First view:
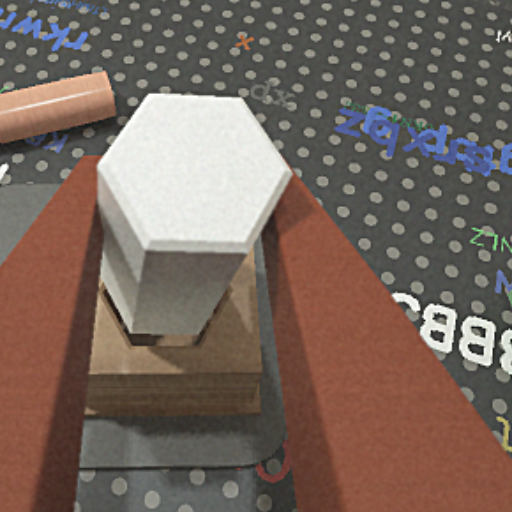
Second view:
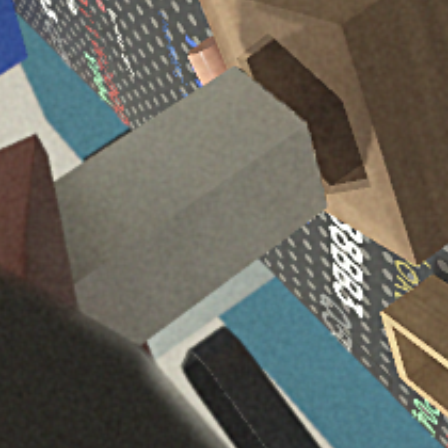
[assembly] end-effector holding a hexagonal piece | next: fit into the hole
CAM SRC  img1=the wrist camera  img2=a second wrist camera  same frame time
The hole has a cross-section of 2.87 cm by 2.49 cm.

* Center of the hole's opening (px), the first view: (165, 290)
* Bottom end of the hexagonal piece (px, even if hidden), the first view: (164, 278)
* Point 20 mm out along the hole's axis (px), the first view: (163, 251)
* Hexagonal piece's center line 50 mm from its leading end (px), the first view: (190, 191)
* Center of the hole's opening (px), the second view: (299, 118)
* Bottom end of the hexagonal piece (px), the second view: (264, 143)
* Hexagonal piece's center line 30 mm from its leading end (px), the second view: (110, 249)
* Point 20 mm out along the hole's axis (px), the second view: (194, 189)
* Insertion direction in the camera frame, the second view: [0.83, -0.55, 0.12]
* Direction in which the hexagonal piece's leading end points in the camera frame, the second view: [0.80, -0.52, 0.29]
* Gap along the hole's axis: 0.0069 m
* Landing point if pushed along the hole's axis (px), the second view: (300, 118)
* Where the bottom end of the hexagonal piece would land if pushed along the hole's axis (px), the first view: (165, 291)
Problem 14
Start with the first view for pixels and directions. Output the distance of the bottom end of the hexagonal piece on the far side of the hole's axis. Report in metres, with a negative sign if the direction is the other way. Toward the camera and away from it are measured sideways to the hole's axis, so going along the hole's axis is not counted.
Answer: -0.0001
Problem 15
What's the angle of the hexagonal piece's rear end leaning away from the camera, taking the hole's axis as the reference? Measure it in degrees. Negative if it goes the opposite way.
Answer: -9
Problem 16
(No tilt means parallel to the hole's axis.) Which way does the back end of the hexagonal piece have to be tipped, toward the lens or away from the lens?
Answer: Away from the lens
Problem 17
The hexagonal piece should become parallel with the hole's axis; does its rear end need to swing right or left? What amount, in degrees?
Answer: Left, 5°
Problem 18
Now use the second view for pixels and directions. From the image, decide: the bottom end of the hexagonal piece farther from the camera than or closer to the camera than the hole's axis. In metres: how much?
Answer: Closer, 0.0001 m
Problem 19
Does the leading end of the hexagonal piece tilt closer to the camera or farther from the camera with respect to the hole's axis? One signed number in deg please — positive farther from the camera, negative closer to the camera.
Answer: 10
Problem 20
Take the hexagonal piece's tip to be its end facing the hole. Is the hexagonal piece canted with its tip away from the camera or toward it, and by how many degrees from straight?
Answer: Tip away from the camera, 10°
